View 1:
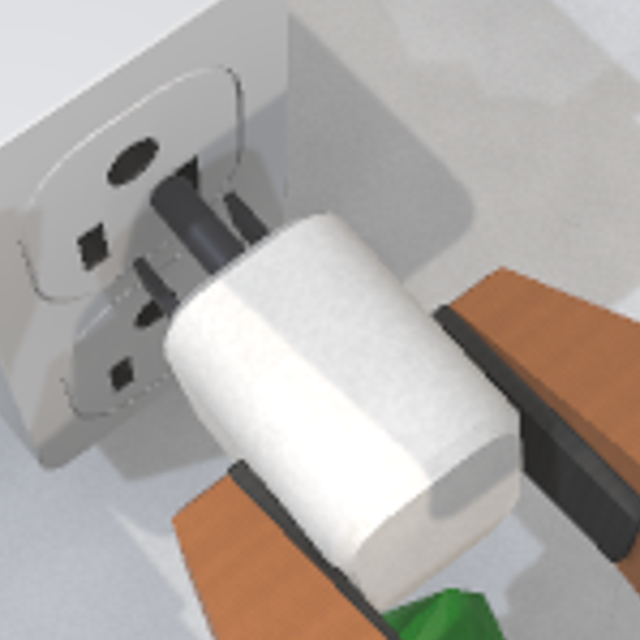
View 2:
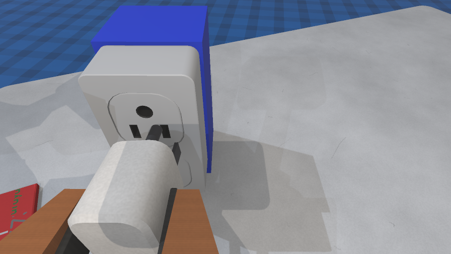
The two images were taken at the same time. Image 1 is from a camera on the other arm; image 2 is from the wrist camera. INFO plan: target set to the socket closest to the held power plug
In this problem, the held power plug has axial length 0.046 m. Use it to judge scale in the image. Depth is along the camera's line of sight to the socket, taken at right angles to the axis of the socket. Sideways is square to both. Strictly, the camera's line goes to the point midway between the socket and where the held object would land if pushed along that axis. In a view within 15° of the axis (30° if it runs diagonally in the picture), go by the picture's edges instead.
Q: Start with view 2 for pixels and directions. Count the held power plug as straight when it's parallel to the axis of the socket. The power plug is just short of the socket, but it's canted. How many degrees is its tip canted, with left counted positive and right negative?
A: -5°
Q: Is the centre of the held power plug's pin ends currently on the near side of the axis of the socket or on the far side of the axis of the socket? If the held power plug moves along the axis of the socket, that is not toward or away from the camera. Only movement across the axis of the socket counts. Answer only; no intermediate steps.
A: Far side
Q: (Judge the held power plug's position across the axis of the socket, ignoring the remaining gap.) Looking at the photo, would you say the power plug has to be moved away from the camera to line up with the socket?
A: No
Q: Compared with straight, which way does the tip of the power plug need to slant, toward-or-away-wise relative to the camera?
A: Toward the camera
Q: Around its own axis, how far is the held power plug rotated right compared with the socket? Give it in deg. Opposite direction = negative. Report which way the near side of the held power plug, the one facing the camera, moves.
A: -7
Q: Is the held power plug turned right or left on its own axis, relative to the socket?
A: Left
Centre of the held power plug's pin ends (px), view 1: (177, 216)
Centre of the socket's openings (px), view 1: (137, 191)
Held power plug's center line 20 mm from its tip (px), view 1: (283, 341)
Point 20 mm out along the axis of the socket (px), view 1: (256, 325)
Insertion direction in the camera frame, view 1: [-0.63, -0.72, 0.29]
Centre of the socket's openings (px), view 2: (147, 122)
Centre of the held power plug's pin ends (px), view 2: (161, 138)
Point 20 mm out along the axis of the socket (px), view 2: (135, 162)
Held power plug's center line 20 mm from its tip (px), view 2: (146, 175)
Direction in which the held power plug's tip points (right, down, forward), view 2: [0.06, -0.63, 0.77]
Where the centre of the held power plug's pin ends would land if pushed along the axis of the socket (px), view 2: (161, 137)
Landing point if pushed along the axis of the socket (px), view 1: (171, 209)
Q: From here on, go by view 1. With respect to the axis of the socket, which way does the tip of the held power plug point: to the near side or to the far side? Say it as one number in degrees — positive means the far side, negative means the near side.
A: 7
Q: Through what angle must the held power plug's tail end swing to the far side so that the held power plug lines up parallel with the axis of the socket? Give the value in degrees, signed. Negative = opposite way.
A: 7
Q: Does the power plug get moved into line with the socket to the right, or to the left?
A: left
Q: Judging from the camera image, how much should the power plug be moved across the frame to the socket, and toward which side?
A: 1 mm toward the left
